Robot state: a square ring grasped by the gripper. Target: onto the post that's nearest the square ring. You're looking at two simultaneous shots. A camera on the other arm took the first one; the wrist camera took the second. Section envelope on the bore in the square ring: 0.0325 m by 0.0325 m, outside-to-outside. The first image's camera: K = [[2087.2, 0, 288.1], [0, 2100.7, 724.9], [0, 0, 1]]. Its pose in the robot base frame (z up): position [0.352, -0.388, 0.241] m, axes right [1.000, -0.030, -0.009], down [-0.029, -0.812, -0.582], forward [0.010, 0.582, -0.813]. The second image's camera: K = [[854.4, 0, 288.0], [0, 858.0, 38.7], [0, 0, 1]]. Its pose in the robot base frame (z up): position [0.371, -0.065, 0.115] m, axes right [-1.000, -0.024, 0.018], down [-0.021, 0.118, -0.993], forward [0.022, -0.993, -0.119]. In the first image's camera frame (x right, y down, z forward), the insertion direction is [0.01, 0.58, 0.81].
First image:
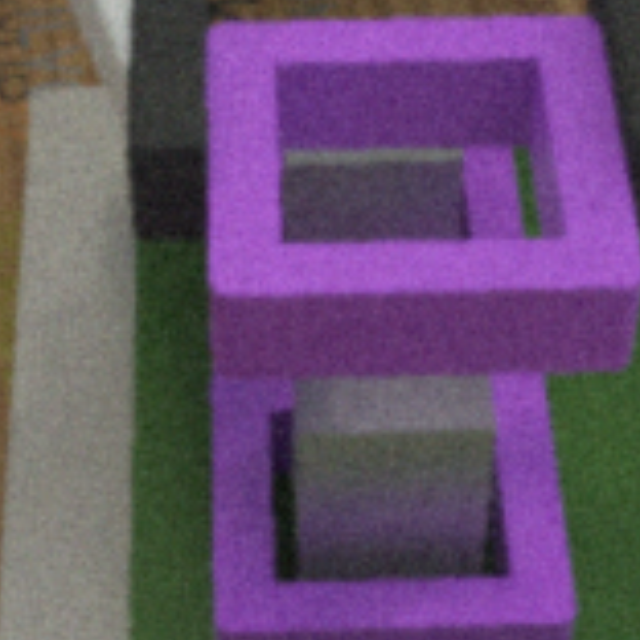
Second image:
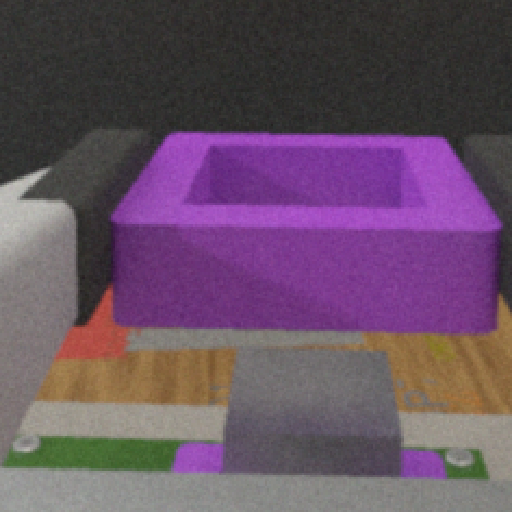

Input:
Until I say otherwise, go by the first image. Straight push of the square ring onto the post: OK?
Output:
Yes. It's lined up and straight, so guide it straight on.
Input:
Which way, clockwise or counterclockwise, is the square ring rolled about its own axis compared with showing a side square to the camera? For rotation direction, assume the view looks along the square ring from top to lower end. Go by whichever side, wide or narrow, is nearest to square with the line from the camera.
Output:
Counterclockwise
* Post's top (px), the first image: x=391, y=360
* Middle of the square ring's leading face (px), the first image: x=410, y=235
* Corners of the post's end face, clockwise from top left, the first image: x=292, y=296, x=479, y=290, x=496, y=428, x=298, y=434
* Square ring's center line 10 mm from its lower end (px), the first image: x=413, y=170
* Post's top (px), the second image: x=312, y=387
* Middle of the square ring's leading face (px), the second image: x=304, y=258
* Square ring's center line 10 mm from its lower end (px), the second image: x=305, y=194
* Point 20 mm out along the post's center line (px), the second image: x=315, y=263
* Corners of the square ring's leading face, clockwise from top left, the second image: x=170, y=205, x=440, y=210, x=501, y=336, x=107, y=327
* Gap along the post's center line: 20.8 mm
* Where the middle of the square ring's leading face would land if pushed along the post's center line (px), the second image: x=301, y=388
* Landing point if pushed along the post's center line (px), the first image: x=404, y=358
